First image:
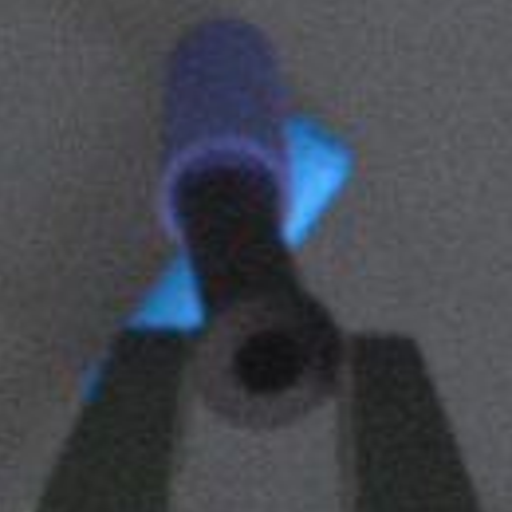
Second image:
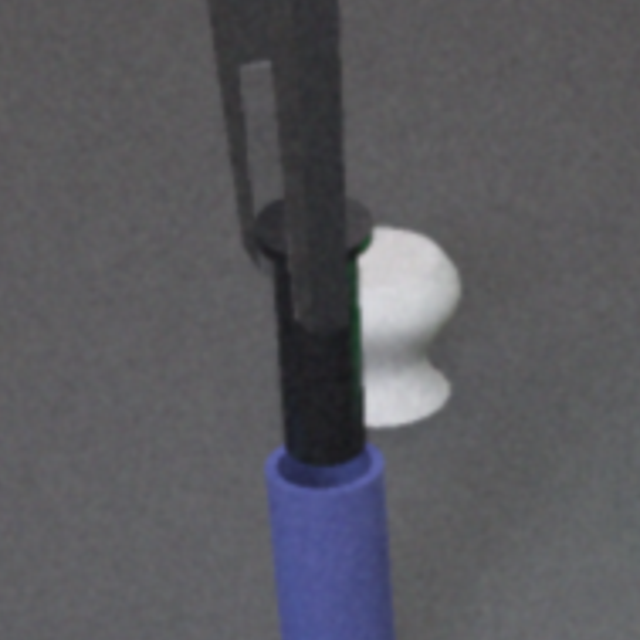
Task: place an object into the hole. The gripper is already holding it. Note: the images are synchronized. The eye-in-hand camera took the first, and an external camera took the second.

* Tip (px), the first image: (226, 209)
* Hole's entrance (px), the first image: (225, 200)
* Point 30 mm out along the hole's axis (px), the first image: (227, 333)
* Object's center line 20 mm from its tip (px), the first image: (250, 297)
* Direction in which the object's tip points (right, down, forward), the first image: [-0.17, -0.32, 0.93]
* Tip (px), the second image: (325, 442)
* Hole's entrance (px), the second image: (324, 464)
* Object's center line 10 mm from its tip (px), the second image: (321, 377)
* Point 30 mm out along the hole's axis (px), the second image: (307, 251)
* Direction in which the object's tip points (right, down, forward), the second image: [0.00, 0.76, 0.65]
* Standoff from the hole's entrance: 3.1 mm
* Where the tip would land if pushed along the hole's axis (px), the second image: (327, 463)
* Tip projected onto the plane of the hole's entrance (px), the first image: (226, 197)
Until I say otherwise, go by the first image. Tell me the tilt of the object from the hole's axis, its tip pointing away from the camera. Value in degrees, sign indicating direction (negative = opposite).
-1
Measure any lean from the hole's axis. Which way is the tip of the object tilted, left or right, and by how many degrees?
Left, 6 degrees
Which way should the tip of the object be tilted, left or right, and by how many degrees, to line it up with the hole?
Right, 6 degrees
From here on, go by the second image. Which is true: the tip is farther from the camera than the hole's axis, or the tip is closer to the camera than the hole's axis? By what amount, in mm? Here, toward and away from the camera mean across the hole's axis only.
0.1 mm farther
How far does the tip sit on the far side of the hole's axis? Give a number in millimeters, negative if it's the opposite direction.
0.1
